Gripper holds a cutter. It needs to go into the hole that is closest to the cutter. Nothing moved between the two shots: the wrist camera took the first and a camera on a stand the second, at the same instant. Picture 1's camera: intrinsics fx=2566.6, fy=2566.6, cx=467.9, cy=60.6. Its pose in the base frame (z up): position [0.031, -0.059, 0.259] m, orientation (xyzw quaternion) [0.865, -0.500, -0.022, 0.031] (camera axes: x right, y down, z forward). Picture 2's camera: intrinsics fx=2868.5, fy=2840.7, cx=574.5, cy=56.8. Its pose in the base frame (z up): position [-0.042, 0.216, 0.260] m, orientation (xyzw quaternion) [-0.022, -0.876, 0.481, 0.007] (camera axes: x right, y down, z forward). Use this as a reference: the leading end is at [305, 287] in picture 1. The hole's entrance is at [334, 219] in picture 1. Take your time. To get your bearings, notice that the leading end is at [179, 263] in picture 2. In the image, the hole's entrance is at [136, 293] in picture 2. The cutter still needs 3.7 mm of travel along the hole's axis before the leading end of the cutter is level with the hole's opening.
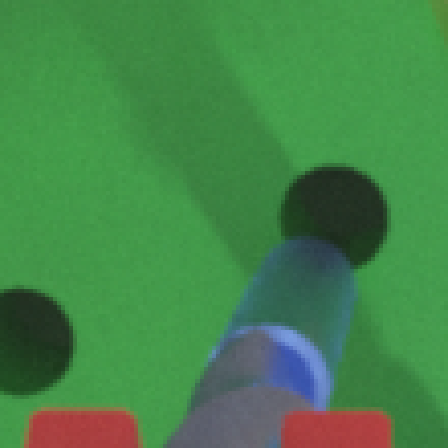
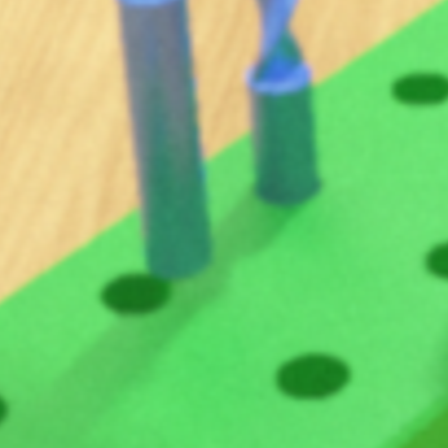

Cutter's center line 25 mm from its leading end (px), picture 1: [282, 346]
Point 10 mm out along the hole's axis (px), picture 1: [326, 236]
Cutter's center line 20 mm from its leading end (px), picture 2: [165, 126]

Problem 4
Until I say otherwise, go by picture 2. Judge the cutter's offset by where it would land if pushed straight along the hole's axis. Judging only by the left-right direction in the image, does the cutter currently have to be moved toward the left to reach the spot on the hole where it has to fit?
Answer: Yes
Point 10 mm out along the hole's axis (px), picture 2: [129, 226]
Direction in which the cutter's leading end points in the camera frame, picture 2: [0.01, 0.85, 0.53]
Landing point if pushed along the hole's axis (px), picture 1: [309, 280]
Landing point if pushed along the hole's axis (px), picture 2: [182, 288]

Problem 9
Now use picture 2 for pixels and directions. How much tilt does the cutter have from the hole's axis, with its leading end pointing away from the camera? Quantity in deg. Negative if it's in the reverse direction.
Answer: 0
